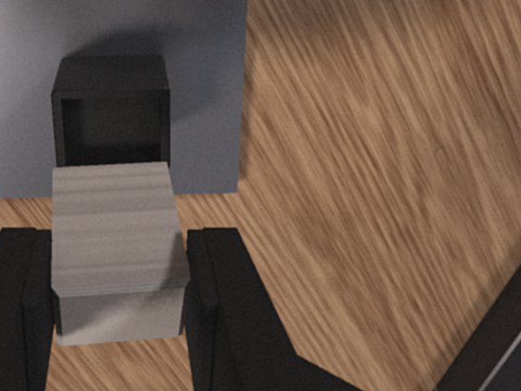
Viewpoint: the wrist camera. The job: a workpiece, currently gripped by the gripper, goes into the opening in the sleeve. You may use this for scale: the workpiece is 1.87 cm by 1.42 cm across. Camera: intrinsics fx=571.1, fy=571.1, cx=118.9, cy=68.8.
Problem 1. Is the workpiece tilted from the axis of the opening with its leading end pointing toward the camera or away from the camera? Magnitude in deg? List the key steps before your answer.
If it were straight, the workpiece would be seen about 34° from end-on
It's seen about 48° from end-on
Its rear end leans 48 - 34 = 14° away from the camera, so its leading end points toward the camera
Answer: 14° toward
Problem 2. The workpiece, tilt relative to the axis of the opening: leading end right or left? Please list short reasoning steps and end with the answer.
Leading end at [109, 189]
20 mm back along its center line: [119, 294]
If it were straight, that would be at [106, 270]
The difference has a component of 14.4 px right
At about 7.04 px/mm, that's 14.4 / 7.04 = 2.0 mm
Its rear end leans asin(2.0 / 20) = 6° that way, so its leading end points left
Answer: Left
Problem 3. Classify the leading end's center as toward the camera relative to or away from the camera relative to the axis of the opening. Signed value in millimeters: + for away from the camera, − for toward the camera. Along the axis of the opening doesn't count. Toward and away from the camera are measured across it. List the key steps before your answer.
Leading end at [109, 189], opening at [111, 132]
Gap along the axis ≈ 21.3 mm
Pushed straight in, it lands at [111, 131]
Its miss has a component of 0.4 px toward the camera
Scale that way ≈ 4.29 px/mm
Offset = 0.4 / 4.29 = 0.1 mm
Answer: -0.1
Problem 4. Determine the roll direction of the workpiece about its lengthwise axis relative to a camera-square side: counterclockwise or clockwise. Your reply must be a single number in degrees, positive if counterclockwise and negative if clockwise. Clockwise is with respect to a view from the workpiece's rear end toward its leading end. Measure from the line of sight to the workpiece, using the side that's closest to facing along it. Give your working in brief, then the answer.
Across its leading end, its midline runs from [60, 192] to [157, 187]
Square to the camera, that would run from [61, 194] to [157, 184]
So it's rolled about 4° clockwise
Answer: -4
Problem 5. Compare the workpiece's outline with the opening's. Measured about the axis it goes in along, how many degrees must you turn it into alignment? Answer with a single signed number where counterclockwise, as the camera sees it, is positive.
+2 degrees
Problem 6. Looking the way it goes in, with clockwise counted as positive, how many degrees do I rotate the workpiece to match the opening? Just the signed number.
-2
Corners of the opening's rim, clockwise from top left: [60, 98], [160, 96], [160, 163], [65, 165]
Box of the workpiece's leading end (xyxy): [59, 162, 159, 216]
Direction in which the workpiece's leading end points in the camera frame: [-0.09, -0.59, 0.81]
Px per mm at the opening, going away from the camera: 4.3
